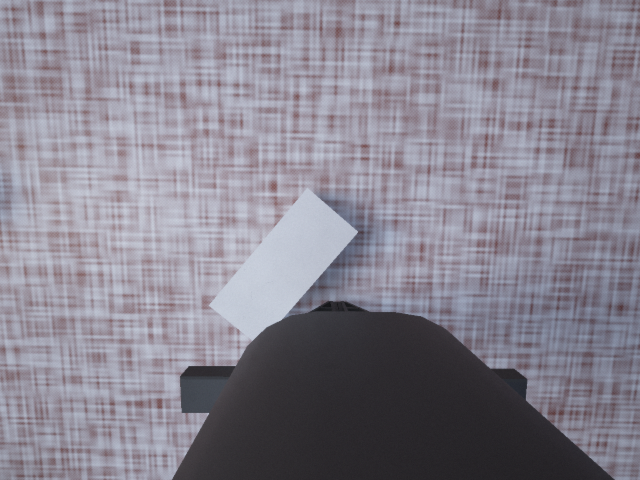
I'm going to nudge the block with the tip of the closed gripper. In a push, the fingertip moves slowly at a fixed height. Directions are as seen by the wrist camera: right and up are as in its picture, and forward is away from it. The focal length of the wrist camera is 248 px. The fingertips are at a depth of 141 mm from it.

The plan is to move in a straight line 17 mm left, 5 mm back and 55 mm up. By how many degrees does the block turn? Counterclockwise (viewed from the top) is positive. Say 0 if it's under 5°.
40

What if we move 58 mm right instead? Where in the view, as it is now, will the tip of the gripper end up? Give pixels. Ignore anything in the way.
(438, 307)

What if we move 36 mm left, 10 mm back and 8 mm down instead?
(269, 327)

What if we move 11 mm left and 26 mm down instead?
(317, 353)

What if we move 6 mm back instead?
(338, 310)
